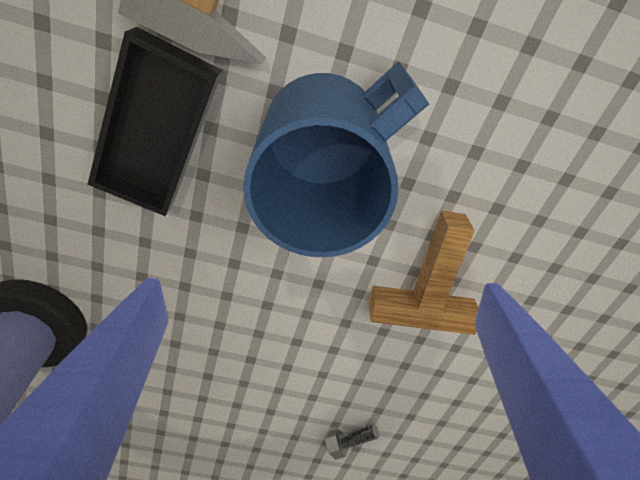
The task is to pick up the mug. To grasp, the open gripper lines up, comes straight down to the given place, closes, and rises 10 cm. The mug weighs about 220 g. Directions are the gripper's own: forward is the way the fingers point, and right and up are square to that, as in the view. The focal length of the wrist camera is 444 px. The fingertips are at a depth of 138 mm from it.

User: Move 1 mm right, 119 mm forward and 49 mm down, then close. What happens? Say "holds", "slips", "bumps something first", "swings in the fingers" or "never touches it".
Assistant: slips

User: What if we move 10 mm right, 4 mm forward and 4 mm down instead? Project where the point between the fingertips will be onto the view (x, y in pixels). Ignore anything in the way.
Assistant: (352, 303)

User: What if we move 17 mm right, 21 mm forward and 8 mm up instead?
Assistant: (373, 243)
